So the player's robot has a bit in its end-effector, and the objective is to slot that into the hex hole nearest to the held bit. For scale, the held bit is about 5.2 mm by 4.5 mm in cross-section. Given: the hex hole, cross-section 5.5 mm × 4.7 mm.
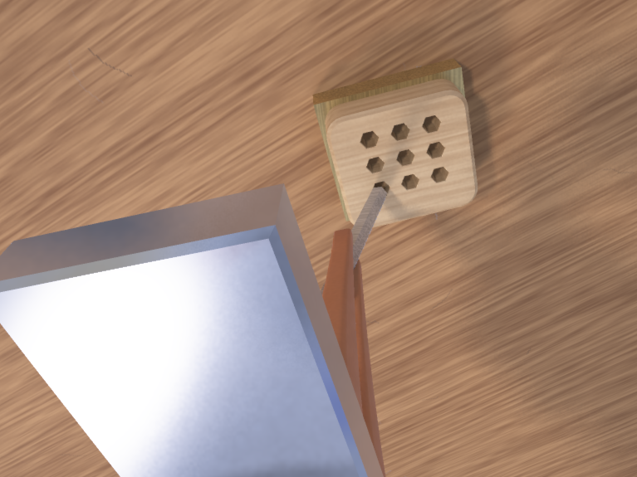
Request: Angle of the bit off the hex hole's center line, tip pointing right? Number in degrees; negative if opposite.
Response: 17

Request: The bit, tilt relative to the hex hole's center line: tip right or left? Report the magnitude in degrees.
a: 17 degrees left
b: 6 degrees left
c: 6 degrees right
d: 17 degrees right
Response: d

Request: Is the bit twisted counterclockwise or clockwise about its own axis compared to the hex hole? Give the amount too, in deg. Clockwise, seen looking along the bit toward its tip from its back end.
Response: 0 degrees

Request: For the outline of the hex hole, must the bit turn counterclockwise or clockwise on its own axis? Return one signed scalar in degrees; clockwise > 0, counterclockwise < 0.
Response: 0

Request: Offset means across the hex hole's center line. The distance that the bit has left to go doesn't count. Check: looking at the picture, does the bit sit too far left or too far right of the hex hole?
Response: Too far left

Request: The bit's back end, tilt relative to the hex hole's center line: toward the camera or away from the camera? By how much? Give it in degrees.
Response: toward, 8 degrees

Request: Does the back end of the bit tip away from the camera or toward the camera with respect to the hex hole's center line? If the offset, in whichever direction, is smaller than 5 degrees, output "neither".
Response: toward

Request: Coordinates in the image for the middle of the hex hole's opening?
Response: (381, 189)

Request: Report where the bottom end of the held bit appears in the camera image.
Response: (379, 193)

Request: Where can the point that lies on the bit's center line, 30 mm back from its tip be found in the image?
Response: (356, 242)

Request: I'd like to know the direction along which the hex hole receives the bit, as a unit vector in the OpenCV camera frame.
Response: [-0.07, -0.53, 0.84]

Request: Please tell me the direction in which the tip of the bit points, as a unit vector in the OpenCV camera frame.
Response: [0.24, -0.46, 0.85]

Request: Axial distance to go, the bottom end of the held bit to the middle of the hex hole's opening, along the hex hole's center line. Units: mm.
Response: 2.4 mm

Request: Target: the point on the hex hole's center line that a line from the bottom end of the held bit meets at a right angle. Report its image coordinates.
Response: (382, 193)

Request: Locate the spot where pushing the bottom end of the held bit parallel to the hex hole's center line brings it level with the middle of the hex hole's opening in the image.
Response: (378, 189)

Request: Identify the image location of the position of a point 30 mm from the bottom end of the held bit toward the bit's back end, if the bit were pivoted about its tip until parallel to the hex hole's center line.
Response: (393, 250)

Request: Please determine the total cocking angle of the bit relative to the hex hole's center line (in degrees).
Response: 19 degrees
